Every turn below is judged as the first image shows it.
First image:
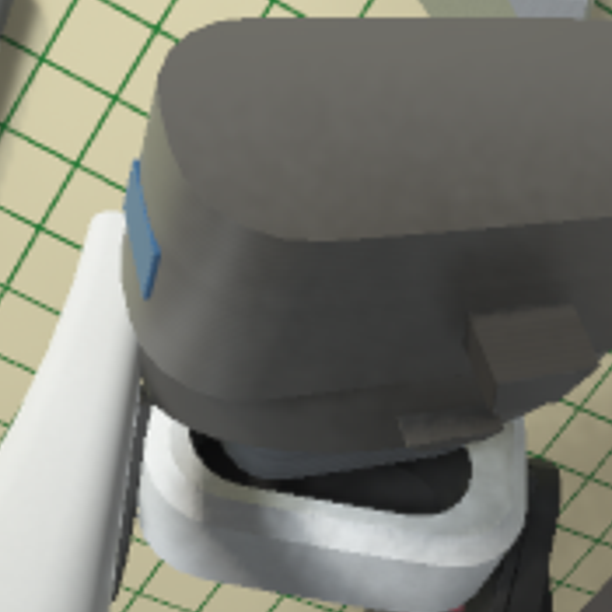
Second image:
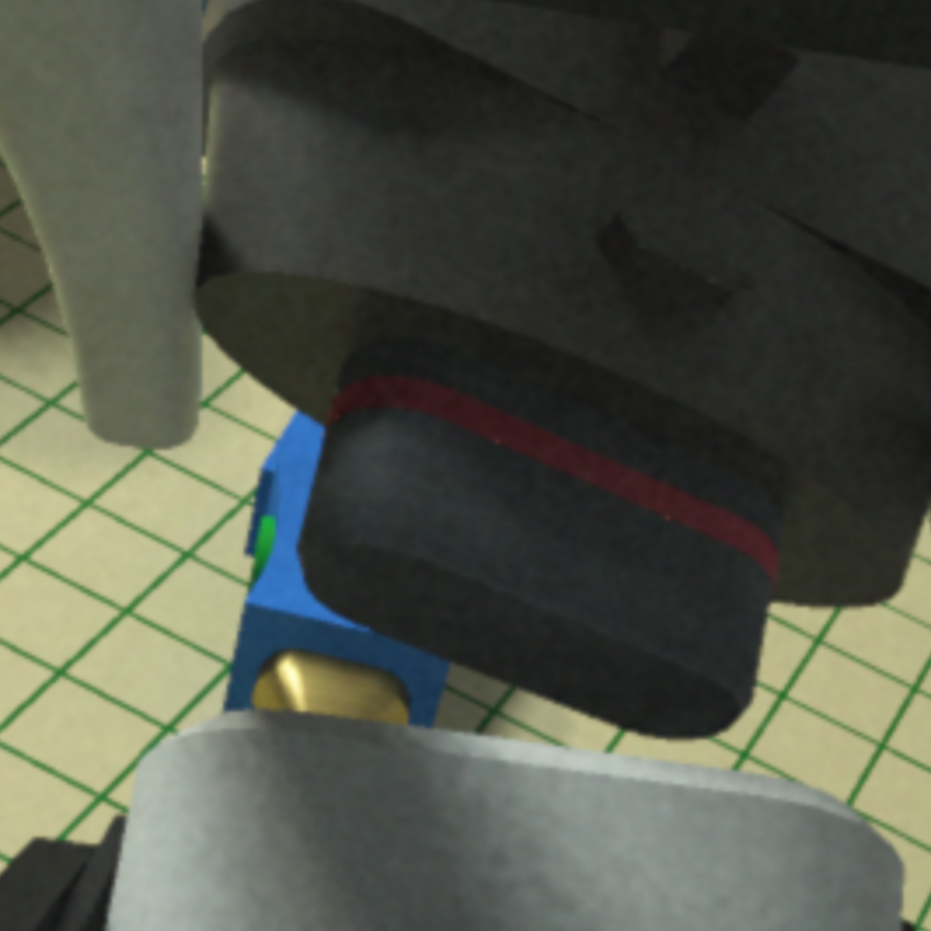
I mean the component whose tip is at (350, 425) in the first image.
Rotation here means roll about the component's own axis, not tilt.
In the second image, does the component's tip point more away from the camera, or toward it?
Toward
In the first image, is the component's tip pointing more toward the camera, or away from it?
Away
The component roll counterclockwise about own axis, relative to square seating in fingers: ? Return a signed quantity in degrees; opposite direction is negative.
18.4
